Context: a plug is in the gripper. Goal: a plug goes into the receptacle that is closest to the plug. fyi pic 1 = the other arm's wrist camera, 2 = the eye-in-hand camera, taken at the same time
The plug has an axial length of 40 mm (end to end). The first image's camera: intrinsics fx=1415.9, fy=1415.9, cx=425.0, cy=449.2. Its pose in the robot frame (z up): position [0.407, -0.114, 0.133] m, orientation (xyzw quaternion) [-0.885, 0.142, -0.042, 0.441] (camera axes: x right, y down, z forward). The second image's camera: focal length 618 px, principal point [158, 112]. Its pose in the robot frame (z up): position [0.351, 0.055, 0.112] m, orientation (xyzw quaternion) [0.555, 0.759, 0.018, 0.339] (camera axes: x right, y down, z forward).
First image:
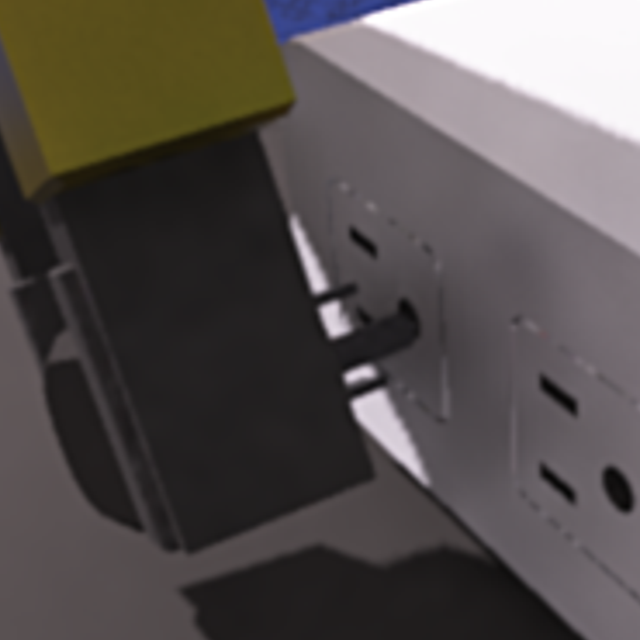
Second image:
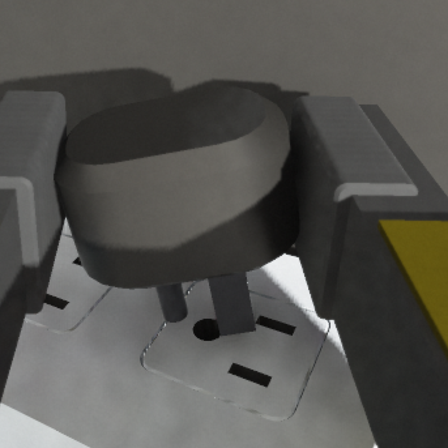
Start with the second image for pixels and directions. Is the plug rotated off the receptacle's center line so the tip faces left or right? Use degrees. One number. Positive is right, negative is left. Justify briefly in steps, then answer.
Tip at [207, 310]
30 mm back along its center line: [176, 174]
If it were straight, that would be at [198, 171]
The difference has a component of 22.8 px left
At about 6.04 px/mm, that's 22.8 / 6.04 = 3.8 mm
Its tail end leans asin(3.8 / 30) = 7° that way, so its tip points right
Answer: 7

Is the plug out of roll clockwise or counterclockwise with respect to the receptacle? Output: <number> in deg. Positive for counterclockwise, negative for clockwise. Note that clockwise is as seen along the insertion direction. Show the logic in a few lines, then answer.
Across its tip, its midline runs from [164, 317] to [250, 303]
Matched to the receptacle, that would run from [169, 301] to [248, 320]
So it's rolled about 29° counterclockwise
Answer: 29

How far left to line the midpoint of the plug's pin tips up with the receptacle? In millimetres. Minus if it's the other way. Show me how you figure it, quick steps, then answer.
Tip at [207, 310], receptacle at [236, 339]
Gap along the axis ≈ 4.3 mm
Pushed straight in, it lands at [208, 327]
Its miss has a component of 27.9 px left
Scale that way ≈ 5.39 px/mm
Offset = 27.9 / 5.39 = 5.2 mm
Answer: -5.2

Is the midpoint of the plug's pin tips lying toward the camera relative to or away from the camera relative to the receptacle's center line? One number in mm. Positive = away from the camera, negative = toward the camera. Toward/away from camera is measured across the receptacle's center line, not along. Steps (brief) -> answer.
The second image: tip at [207, 310], receptacle at [236, 339]
The first image: tip at [382, 332], receptacle at [386, 299]
Let g be the gap along the axis, d the offset away from the second image's camera, and s the offset to the right in the second image
s ≈ -5.2 mm
In the second image it looks 5.1 mm out along the axis: 0.7 g + 0.71 d + 0.02 s = 5.1
In the first image it looks 3.8 mm across the axis (down is positive): 0.99 d - 0.14 s = 3.8
Solving: g = 4.3 mm, d = 3.1 mm
Answer: 3.1

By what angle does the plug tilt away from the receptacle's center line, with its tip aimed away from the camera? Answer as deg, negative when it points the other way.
1
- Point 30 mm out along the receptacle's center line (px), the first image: [179, 375]
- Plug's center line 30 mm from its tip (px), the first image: [178, 411]
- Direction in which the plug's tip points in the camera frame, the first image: [0.79, -0.35, 0.51]
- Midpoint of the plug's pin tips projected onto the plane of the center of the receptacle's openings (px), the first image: [410, 322]
